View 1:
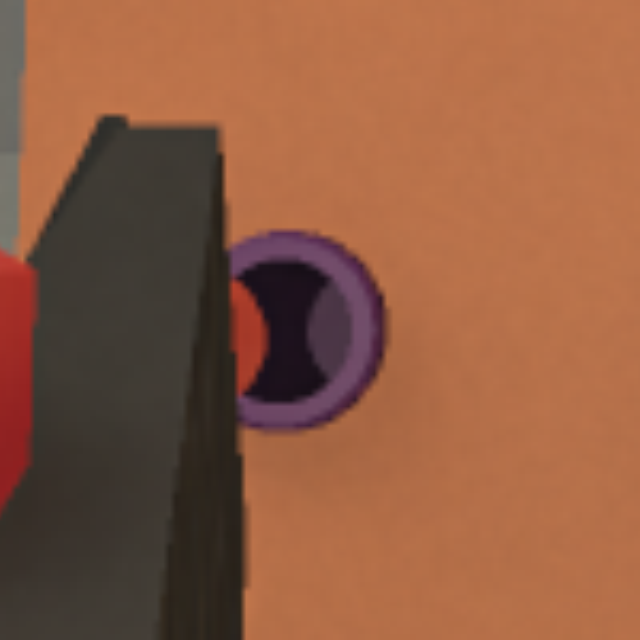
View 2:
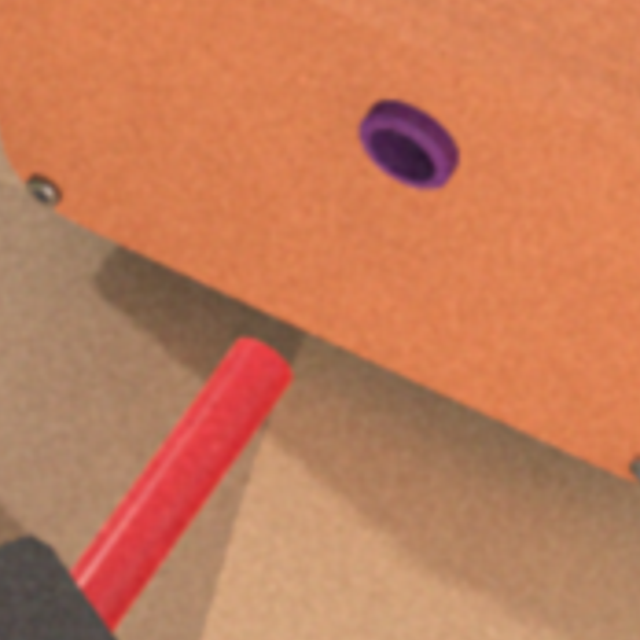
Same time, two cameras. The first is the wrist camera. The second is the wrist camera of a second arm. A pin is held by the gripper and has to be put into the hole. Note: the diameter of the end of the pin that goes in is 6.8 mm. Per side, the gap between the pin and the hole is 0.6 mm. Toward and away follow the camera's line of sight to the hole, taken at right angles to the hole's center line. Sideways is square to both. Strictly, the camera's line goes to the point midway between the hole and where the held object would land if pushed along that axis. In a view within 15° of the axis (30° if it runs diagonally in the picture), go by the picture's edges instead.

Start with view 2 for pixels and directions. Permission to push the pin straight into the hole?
Not yet. Move the pin 1 mm to the near side. Then slide it straight in.
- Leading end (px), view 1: (194, 340)
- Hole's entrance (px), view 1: (280, 331)
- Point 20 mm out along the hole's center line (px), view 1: (212, 332)
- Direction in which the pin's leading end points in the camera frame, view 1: [0.00, 0.12, 0.99]
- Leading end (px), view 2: (264, 361)
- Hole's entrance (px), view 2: (402, 155)
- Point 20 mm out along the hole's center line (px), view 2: (307, 297)
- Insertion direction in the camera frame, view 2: [0.47, -0.80, 0.37]
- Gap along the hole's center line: 28 mm
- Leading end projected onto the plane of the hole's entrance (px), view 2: (399, 158)
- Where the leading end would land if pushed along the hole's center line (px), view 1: (293, 337)
